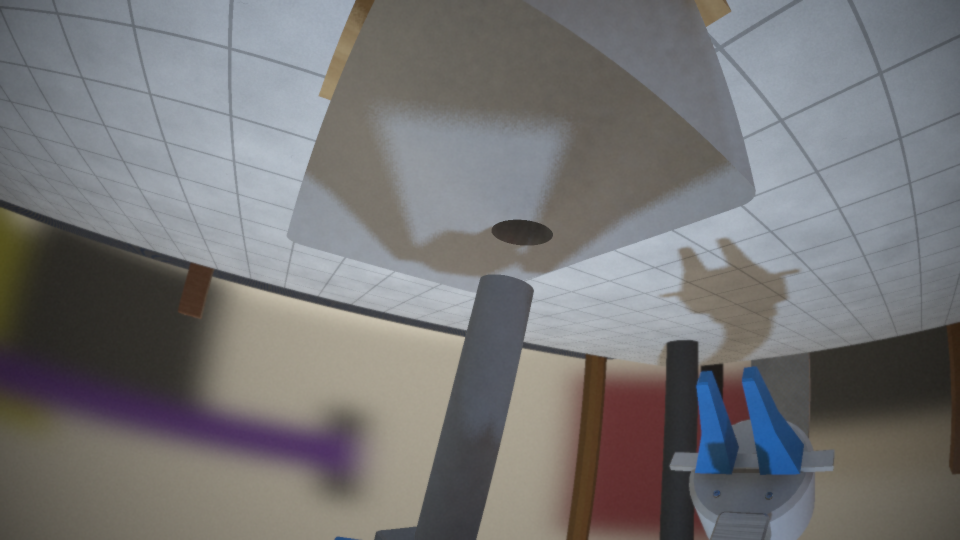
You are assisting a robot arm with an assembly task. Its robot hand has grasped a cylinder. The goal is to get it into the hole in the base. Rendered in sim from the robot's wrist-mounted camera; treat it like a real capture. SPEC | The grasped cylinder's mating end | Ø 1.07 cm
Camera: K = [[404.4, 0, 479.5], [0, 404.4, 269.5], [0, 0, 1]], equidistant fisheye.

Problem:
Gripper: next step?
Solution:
Swing the cylinder's tail end 7 degrees right and 3 degrees to the far side, pivoting on its leading end. Shift the cylinder 2.1 mm right and 1.5 mm to the far side. Then slide it straight in.
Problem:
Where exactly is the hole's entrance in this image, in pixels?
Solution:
(522, 233)
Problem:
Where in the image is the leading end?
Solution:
(506, 285)
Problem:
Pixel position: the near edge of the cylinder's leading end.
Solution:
(507, 275)
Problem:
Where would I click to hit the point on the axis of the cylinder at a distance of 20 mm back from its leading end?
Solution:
(482, 387)
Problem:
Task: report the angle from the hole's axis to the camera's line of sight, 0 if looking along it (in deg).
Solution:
66
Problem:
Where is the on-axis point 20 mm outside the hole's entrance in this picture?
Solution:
(513, 329)
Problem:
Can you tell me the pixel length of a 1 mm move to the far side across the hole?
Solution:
2.0
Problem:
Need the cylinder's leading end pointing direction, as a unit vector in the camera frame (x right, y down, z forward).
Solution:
[0.23, -0.90, 0.36]
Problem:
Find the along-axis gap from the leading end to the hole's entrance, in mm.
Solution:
11.9
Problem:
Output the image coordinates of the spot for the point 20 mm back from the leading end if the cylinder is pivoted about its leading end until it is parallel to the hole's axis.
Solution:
(496, 390)
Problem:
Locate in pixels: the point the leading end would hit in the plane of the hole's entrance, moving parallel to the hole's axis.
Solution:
(512, 229)
